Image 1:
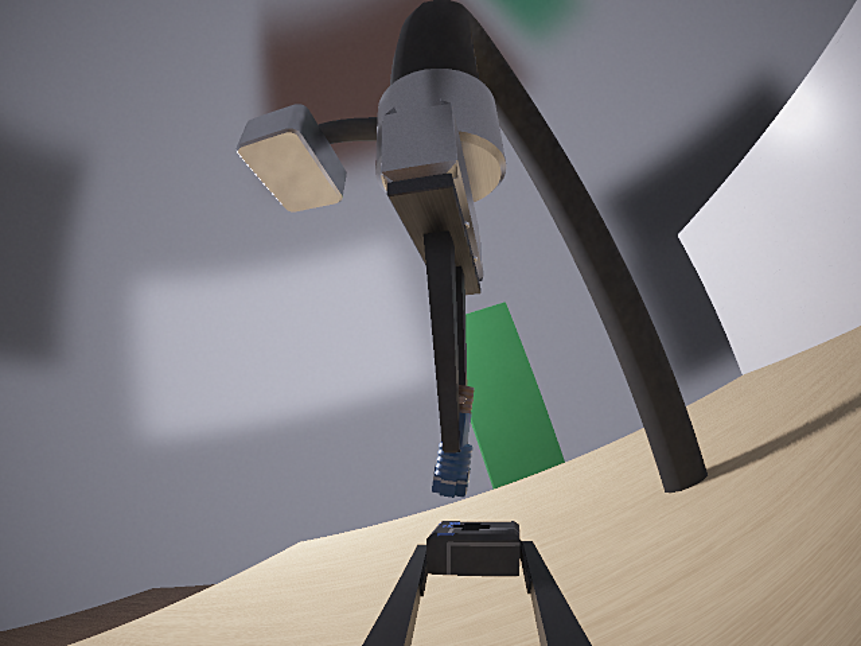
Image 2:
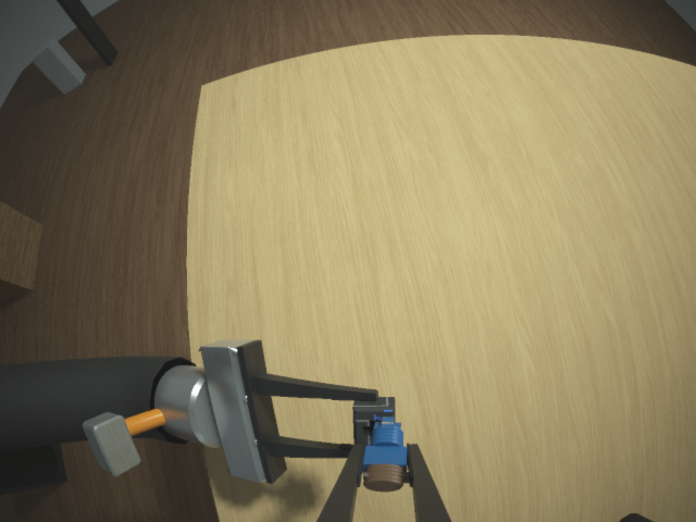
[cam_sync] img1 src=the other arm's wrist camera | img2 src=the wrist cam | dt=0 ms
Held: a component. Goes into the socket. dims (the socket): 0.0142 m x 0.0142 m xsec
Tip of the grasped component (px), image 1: [449, 493]
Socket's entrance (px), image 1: [471, 526]
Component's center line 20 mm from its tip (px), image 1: [456, 445]
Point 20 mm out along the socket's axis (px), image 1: [471, 476]
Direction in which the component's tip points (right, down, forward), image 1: [-0.14, 0.97, -0.18]
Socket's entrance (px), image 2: [375, 430]
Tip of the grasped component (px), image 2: [388, 426]
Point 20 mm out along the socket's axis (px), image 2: [373, 449]
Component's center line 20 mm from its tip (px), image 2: [386, 450]
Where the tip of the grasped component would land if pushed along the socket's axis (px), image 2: [388, 416]
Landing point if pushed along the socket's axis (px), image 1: [449, 522]
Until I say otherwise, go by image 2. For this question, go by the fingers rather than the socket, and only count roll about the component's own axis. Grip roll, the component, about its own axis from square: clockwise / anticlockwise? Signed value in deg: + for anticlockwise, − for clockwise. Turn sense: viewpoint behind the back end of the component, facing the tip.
0
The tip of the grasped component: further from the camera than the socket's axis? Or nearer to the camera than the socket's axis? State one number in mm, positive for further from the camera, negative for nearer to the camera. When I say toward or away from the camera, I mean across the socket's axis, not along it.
-9.9
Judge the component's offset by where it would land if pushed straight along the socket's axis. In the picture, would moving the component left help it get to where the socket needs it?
Yes
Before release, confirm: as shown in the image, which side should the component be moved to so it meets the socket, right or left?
Left
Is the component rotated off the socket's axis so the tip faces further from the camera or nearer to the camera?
Nearer
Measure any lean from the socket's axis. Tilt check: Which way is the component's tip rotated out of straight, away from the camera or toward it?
The tip is rotated 9° toward the camera.
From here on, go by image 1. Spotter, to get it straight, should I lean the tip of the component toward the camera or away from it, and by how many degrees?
Toward the camera, 4°
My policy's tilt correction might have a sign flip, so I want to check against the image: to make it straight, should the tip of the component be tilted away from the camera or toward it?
The tip should be tilted toward the camera.
